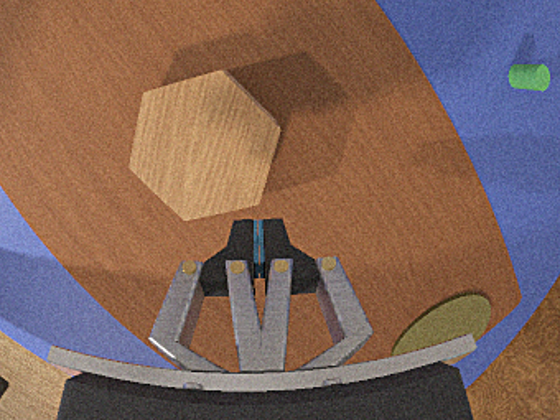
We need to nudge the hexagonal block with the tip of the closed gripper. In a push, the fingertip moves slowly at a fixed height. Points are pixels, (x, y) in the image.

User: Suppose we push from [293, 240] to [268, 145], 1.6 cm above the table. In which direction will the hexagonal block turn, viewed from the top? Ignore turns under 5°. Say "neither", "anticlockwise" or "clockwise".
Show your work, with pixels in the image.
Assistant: In the image, it goes mostly up.
The center of mass is at [204, 144].
The push's line passes right of the center of mass.
Pushing up, right of the center of mass, turns it counterclockwise.
Answer: anticlockwise
